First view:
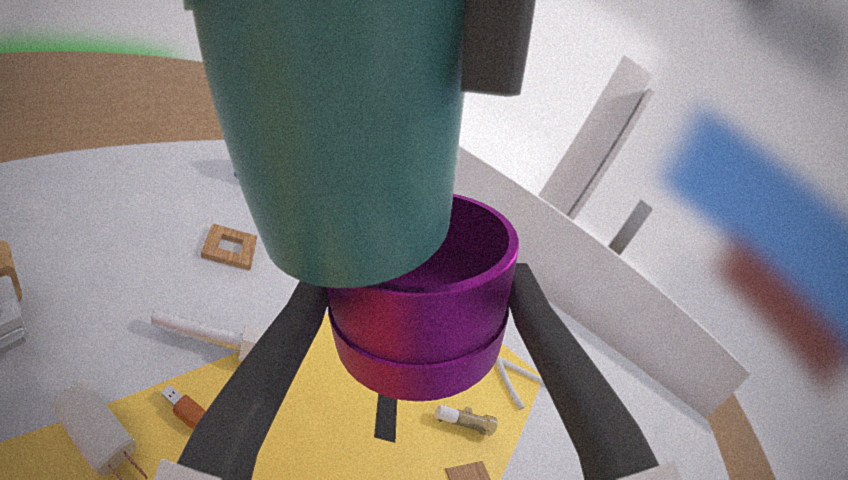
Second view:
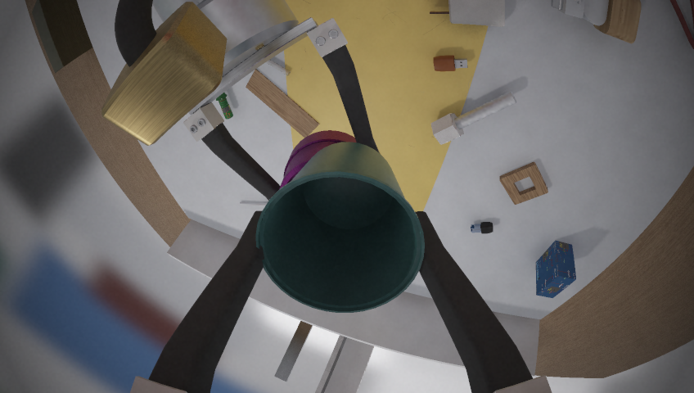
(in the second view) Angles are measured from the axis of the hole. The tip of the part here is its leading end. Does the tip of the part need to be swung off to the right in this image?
No.

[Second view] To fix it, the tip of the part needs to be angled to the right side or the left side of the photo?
It needs to be angled to the left side.

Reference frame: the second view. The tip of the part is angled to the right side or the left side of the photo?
It is angled to the right side.

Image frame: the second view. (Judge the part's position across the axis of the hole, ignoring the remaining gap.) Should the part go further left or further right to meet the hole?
left

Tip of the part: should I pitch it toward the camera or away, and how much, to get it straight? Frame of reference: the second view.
Toward, 7.9°

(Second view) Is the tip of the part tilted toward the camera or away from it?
away

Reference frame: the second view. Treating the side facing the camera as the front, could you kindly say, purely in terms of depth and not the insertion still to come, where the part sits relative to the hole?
In front of it
